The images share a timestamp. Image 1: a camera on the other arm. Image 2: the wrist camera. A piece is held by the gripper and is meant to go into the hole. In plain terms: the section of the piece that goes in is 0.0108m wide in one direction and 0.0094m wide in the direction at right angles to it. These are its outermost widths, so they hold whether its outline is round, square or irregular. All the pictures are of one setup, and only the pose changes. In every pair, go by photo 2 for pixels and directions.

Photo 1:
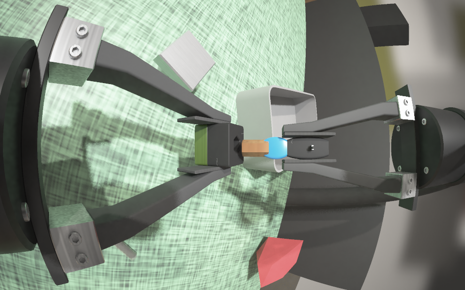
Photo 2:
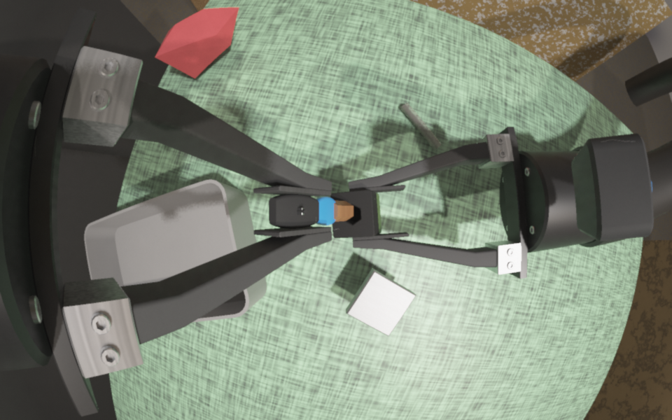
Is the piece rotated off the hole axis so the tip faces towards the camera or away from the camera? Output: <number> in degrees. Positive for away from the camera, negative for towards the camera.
-13

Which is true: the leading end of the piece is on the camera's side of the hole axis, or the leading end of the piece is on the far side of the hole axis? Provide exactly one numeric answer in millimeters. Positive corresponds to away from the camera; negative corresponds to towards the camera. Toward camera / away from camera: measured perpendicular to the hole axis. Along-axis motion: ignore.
2.2

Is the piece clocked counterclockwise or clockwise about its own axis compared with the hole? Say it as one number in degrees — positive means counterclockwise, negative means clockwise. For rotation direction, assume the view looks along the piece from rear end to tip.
-4

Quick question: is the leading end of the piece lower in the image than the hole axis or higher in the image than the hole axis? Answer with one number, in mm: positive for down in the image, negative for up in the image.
-1.8

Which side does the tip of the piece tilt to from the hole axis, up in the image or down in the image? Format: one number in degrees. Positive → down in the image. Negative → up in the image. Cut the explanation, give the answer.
-1

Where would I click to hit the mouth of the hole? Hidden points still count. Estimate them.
(351, 214)

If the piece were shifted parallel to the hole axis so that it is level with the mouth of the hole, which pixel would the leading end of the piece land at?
(347, 211)

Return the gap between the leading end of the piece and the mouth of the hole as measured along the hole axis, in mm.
2.9 mm

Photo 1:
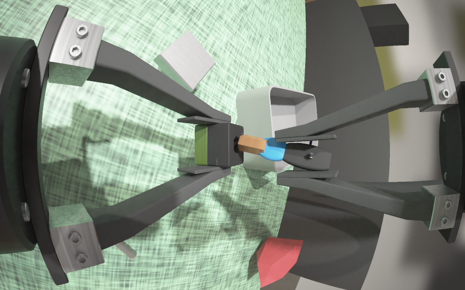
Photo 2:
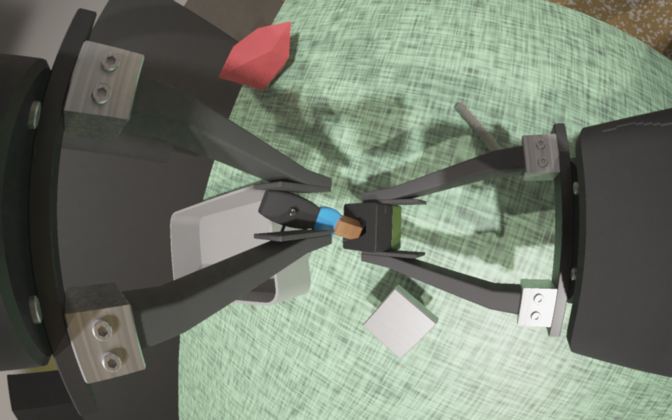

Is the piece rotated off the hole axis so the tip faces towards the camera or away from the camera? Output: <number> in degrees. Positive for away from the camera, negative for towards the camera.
0

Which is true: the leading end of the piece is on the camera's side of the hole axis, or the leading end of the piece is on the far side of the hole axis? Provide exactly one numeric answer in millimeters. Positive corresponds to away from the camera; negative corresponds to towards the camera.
0.1

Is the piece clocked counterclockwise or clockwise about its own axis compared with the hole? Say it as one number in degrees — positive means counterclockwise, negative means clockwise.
-18

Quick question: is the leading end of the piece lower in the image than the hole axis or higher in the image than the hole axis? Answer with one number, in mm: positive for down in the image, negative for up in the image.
1.7

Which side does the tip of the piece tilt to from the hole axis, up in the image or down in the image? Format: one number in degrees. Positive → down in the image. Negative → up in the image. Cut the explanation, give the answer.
12

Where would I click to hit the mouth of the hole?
(358, 226)

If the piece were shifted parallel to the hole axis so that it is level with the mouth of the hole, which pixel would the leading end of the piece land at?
(358, 230)

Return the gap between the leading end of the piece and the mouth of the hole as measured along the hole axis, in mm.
2.6 mm

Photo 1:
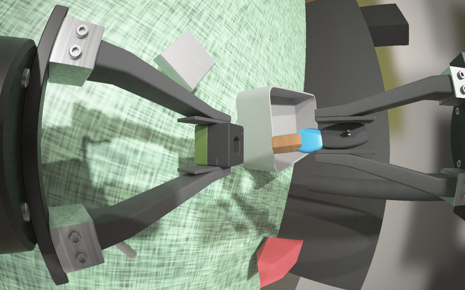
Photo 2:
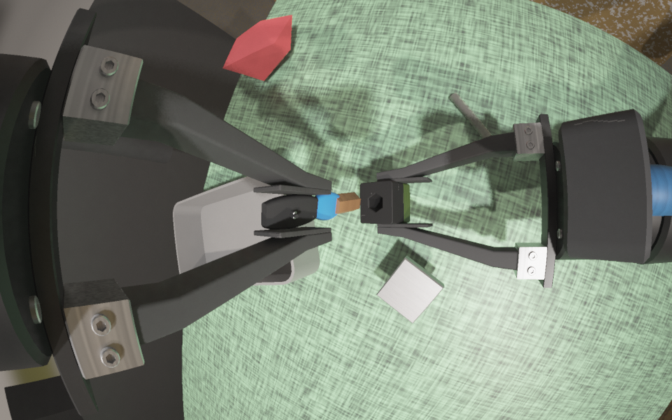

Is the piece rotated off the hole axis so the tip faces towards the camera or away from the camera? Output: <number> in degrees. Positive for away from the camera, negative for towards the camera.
-1

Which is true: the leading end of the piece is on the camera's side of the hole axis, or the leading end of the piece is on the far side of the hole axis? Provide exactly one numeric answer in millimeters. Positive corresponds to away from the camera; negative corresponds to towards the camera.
-1.8

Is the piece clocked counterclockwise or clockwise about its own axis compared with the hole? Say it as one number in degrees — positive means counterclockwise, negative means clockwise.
-16

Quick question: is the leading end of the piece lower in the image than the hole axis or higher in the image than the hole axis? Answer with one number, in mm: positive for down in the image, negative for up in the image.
-0.2

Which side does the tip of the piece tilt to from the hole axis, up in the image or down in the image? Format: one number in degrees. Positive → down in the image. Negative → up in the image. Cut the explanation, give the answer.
-7

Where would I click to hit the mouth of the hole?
(375, 202)

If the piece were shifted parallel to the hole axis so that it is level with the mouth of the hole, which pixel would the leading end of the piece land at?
(377, 202)

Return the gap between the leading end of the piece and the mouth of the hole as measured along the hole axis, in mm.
23.4 mm
